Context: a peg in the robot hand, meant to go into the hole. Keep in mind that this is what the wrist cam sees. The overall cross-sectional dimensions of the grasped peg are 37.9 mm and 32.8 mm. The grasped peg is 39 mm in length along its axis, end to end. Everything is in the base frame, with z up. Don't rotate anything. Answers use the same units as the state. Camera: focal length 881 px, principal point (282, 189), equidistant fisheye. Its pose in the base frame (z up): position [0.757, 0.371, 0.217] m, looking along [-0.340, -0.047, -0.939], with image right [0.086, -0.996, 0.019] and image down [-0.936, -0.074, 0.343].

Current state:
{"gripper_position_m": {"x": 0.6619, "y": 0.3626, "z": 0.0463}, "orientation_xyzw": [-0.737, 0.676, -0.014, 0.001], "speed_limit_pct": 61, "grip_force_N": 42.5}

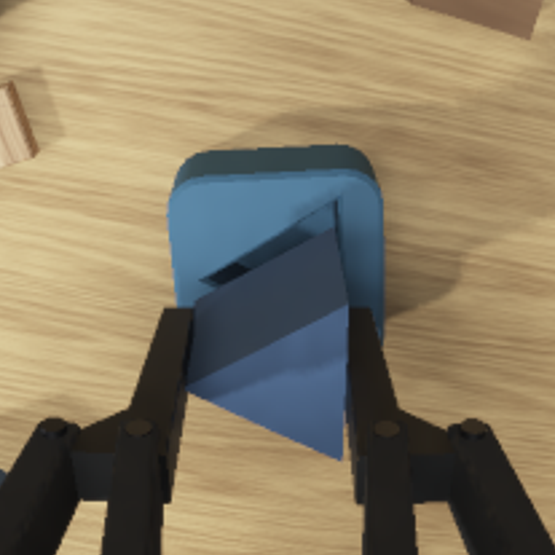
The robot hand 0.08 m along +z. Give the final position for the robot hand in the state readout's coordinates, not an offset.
{"x": 0.6619, "y": 0.3626, "z": 0.1263}

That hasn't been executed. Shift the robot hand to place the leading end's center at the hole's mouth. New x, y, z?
{"x": 0.6643, "y": 0.3603, "z": 0.0373}
